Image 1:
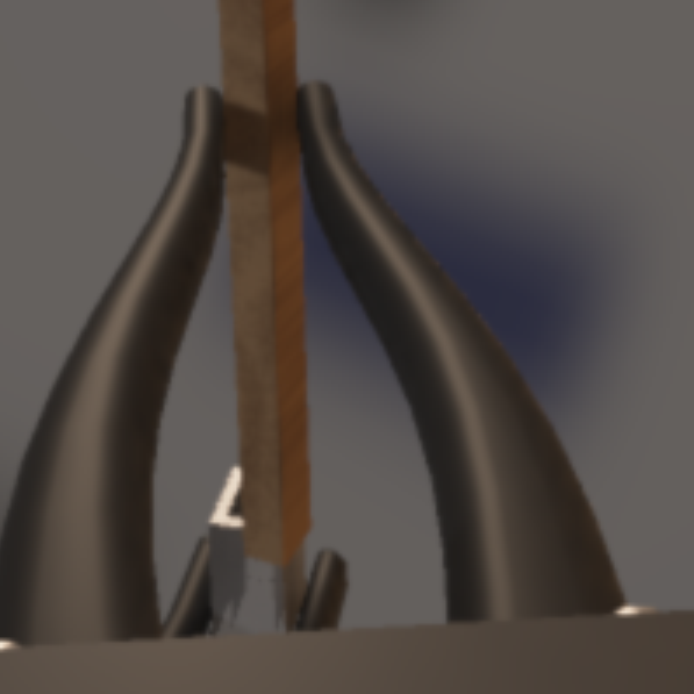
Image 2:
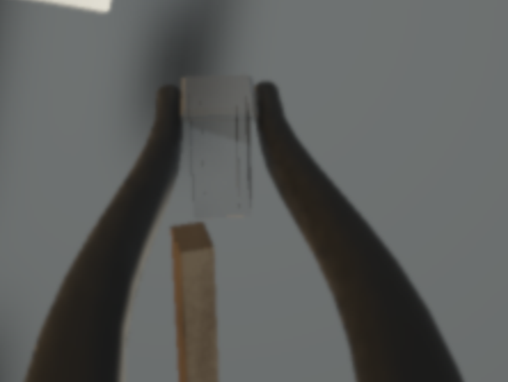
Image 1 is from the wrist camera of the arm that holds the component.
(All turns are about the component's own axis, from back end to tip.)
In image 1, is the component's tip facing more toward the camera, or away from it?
away
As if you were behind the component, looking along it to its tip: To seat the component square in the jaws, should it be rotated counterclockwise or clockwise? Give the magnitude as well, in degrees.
counterclockwise, 28 degrees
